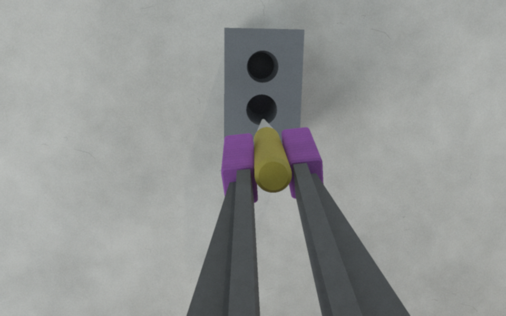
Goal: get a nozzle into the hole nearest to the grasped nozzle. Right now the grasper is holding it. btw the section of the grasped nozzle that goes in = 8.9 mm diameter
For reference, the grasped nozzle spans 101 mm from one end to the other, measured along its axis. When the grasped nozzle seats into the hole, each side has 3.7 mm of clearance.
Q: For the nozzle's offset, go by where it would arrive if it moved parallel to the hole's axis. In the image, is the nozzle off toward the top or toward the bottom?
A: Bottom
